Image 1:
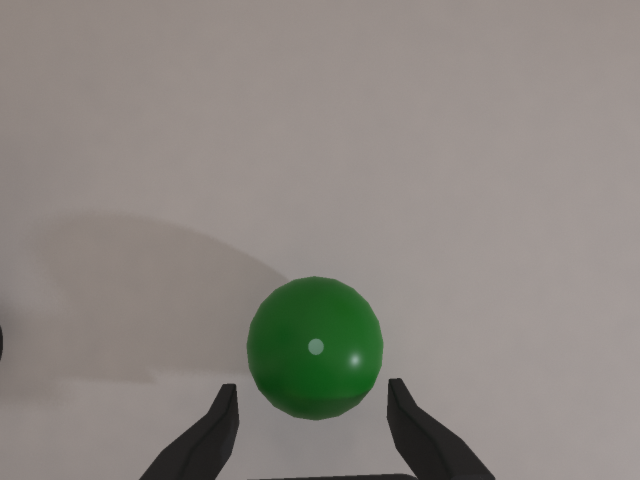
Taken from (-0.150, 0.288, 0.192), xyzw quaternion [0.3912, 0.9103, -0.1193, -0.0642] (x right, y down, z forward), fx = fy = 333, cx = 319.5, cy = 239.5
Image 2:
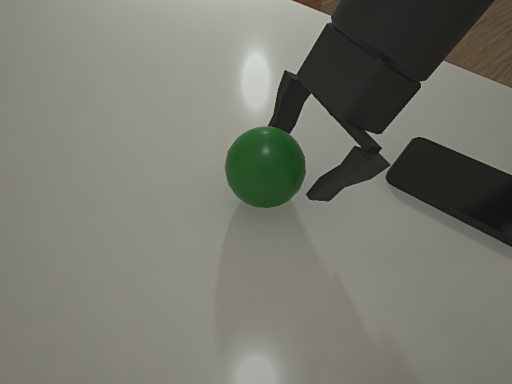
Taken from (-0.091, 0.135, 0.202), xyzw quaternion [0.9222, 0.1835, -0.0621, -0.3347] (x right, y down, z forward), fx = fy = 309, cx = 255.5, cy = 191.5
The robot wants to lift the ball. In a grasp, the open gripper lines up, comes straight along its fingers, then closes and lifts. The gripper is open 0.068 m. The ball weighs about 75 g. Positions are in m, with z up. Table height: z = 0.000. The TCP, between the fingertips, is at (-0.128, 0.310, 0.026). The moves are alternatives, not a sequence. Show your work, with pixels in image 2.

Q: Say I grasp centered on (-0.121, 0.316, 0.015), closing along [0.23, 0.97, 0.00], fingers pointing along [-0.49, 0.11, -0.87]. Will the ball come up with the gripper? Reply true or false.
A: Open fingertips: (281, 196) and (322, 148)
Their height above the table: 0.015 m
Way in: a finger hits the ball at (290, 172).
Answer: false

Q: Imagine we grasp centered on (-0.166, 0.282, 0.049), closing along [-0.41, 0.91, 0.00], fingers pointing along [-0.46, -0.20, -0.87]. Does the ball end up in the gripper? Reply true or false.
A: Open fingertips: (235, 122) and (234, 188)
Their height above the table: 0.049 m
Way in: clear.
The fingers overlap it by 0.021 m from their tips.
They meet a corner or a slope.
That's too steep for friction to hold.
Answer: false
